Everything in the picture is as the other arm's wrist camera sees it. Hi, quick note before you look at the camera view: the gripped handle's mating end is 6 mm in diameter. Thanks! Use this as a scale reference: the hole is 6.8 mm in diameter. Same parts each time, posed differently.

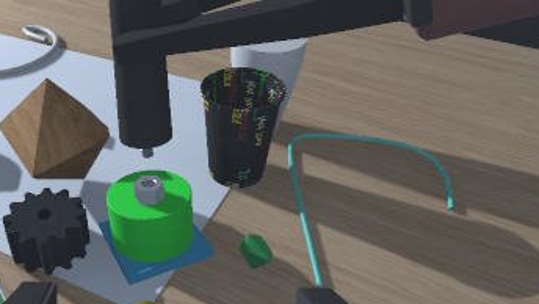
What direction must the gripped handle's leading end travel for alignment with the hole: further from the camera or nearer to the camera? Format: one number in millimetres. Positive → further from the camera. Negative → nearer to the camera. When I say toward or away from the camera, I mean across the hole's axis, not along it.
-3.8
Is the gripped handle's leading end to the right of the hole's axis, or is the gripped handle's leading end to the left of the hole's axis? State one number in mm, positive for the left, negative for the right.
-0.8
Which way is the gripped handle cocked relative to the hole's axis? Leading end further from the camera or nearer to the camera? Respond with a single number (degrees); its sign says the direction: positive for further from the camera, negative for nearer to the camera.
-3
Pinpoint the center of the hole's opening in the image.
[148, 182]

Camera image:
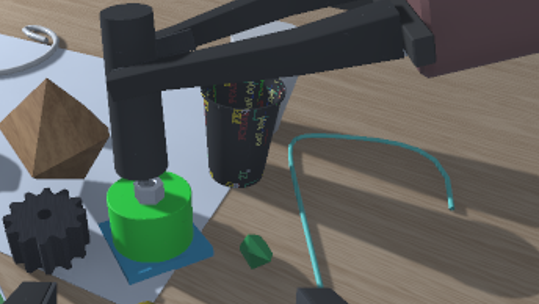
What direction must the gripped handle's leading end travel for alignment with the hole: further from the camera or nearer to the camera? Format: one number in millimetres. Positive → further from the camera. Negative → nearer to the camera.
5.7
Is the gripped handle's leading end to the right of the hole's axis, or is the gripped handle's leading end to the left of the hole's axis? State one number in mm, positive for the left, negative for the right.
2.6
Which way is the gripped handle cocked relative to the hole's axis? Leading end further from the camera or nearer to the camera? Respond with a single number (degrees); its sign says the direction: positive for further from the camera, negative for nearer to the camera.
0
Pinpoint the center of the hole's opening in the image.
[148, 182]

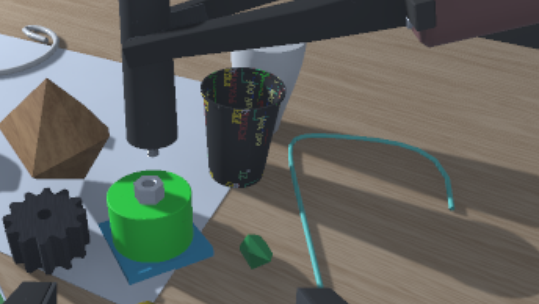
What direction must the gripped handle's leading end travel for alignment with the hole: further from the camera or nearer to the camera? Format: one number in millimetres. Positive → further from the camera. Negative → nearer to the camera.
-11.3
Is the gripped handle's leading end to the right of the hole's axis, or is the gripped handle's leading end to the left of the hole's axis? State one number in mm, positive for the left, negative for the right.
-3.7
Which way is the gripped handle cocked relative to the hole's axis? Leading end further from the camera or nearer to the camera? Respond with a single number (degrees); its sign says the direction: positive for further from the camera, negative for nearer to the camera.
0
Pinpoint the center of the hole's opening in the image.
[148, 182]

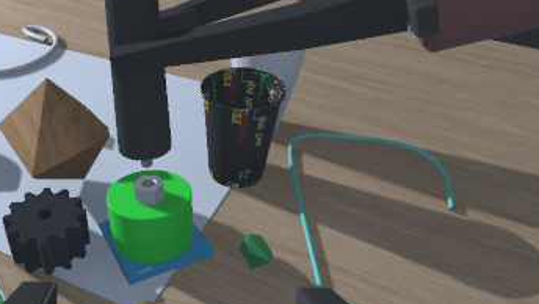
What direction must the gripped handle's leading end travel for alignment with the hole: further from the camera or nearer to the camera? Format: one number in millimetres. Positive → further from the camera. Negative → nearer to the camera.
0.0
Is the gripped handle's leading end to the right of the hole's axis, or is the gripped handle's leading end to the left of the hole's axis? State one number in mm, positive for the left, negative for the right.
0.0
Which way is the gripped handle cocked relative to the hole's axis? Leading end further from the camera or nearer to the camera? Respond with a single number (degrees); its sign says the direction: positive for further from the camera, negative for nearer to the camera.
0
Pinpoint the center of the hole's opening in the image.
[148, 182]

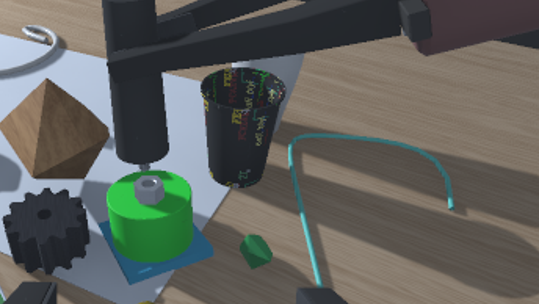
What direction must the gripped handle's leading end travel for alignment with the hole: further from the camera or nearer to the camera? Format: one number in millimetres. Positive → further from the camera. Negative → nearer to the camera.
-0.4
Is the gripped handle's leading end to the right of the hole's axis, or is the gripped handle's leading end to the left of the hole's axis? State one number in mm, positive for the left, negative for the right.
1.3
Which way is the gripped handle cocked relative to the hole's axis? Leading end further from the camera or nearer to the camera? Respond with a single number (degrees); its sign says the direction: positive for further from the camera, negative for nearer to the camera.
0
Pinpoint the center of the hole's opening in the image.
[148, 182]

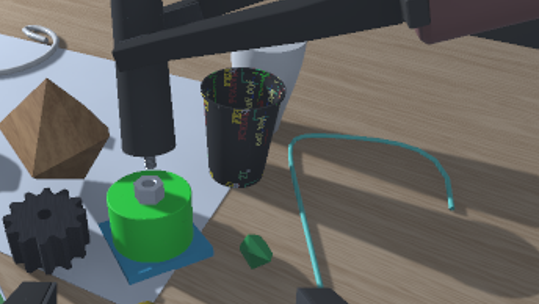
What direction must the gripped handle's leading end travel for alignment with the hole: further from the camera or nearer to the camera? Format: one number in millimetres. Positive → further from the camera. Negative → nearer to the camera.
4.3
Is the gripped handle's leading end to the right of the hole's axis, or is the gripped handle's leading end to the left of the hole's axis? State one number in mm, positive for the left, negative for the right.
-1.8
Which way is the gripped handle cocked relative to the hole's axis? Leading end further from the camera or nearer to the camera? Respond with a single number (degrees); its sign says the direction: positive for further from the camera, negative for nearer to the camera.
-10
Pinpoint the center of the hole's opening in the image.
[148, 182]

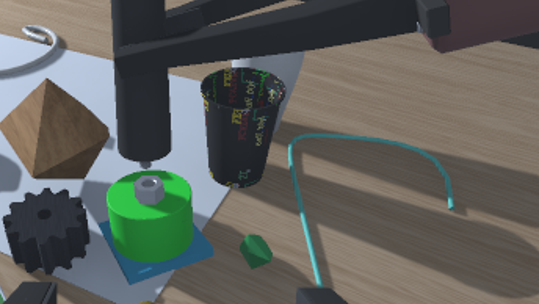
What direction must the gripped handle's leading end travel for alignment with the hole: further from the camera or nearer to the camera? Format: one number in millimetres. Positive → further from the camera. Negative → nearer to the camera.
2.1
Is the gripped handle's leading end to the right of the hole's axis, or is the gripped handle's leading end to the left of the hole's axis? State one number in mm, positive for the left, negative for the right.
0.6
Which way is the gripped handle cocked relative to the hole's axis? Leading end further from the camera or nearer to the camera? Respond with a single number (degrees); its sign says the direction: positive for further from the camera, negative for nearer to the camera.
1
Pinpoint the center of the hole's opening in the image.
[148, 182]

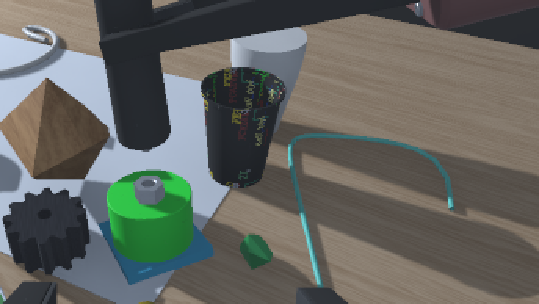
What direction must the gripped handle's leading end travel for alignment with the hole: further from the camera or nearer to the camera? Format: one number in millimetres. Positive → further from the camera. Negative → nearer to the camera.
-1.8
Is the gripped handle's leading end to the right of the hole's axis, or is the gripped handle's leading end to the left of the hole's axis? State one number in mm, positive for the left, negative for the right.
-0.5
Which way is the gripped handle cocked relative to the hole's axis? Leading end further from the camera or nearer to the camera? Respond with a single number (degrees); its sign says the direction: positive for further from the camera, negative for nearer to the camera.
10
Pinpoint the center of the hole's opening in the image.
[148, 182]
